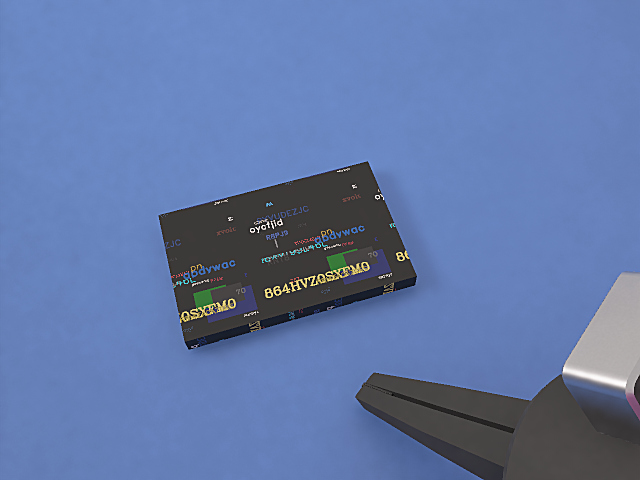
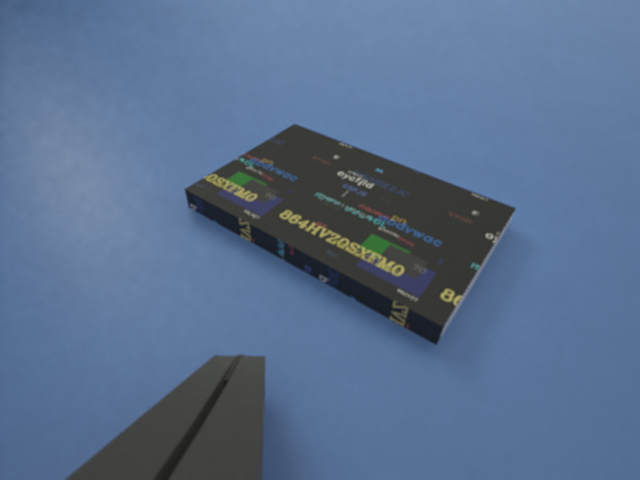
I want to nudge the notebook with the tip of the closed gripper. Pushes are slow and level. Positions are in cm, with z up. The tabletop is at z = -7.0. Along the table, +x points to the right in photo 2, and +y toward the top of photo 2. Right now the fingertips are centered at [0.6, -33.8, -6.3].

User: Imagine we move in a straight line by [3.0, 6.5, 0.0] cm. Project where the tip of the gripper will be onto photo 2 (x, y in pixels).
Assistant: [330, 235]

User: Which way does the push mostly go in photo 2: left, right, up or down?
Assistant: up

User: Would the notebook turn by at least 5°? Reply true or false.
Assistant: false
